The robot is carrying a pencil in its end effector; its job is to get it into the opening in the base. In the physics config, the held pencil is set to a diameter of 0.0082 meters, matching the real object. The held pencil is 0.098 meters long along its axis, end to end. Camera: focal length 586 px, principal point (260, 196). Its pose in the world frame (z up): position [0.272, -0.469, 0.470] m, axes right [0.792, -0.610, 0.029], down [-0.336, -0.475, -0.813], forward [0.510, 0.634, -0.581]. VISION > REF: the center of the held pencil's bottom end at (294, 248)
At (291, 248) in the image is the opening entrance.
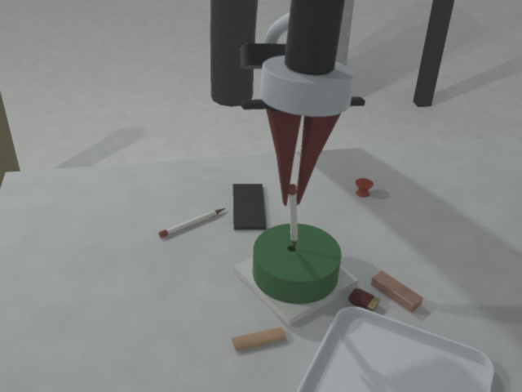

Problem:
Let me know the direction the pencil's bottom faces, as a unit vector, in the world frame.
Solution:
[0.18, 0.08, -0.98]
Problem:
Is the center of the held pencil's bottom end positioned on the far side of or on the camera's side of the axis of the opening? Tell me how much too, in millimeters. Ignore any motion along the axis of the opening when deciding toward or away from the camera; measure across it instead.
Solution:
Camera's side, 1.2 mm
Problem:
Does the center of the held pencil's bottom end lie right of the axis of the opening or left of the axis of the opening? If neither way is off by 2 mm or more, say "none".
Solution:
Right
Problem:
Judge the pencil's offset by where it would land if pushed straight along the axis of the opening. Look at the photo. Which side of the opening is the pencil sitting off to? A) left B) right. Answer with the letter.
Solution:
B
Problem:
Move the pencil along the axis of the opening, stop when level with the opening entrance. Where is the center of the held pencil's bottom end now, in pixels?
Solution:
(294, 249)
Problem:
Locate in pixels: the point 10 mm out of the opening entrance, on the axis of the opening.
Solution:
(292, 241)
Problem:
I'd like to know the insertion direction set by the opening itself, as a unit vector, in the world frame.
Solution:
[0.00, 0.00, -1.00]
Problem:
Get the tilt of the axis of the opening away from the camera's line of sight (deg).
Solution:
50°
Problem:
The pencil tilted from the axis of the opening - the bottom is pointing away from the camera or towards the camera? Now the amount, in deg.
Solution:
Away, 11°
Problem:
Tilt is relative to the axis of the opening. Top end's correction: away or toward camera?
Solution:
away
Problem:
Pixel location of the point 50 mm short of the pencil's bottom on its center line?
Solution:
(293, 218)
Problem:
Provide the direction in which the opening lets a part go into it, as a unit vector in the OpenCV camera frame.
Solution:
[-0.03, 0.81, 0.58]
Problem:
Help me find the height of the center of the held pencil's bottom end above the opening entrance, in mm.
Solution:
1.2 mm
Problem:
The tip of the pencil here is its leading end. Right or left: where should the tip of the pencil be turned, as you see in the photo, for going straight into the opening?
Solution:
left
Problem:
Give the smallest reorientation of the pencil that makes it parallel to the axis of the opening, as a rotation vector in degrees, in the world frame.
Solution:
[-5, 10, 0]
